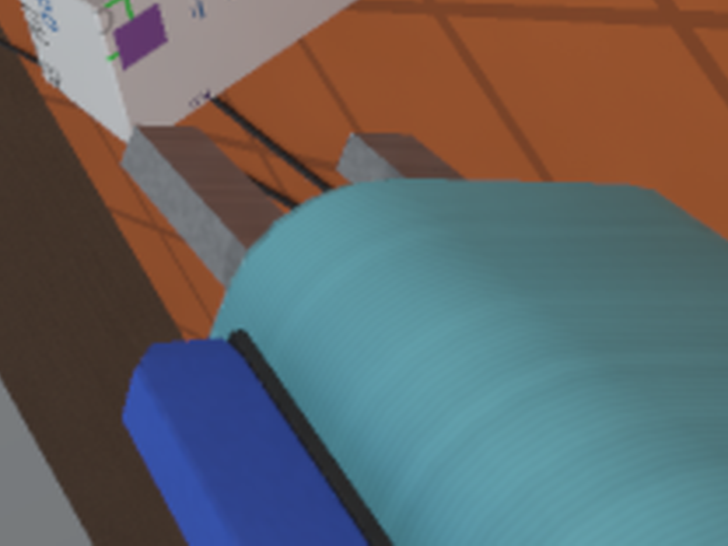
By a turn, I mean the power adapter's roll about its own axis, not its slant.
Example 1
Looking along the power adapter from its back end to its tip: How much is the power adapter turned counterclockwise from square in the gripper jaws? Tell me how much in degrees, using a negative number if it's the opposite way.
-10

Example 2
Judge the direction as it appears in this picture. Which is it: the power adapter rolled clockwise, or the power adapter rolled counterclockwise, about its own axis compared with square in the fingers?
Clockwise

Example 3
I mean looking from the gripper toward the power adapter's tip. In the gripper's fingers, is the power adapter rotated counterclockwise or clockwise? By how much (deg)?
Clockwise, 10°
